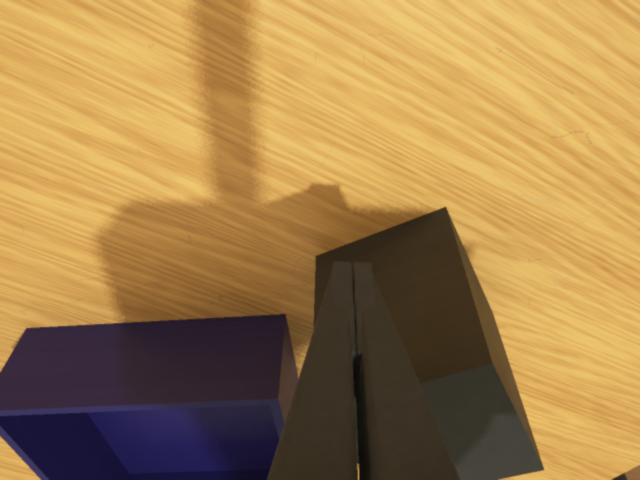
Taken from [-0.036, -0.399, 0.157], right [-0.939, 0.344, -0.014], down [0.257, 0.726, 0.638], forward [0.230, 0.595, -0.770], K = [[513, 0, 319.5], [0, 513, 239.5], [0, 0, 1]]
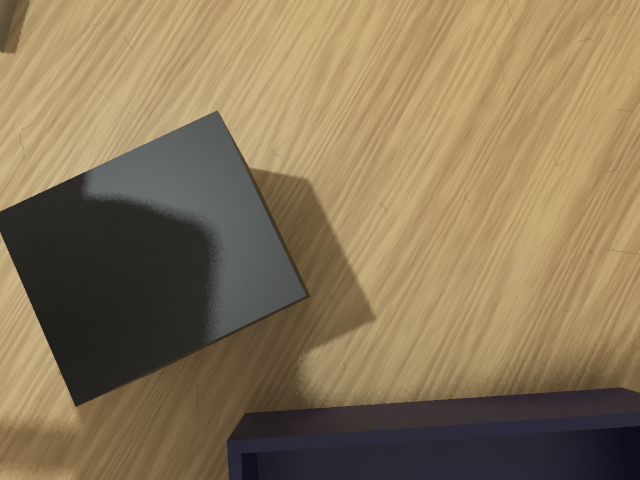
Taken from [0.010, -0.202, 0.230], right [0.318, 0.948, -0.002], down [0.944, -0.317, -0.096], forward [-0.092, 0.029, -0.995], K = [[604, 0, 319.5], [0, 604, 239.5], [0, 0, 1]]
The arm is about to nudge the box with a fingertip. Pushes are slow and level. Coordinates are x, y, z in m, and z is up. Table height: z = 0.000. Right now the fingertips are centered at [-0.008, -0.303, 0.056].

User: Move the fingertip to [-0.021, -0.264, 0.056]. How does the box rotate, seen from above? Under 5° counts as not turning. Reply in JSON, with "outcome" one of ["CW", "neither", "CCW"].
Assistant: {"outcome": "CW"}
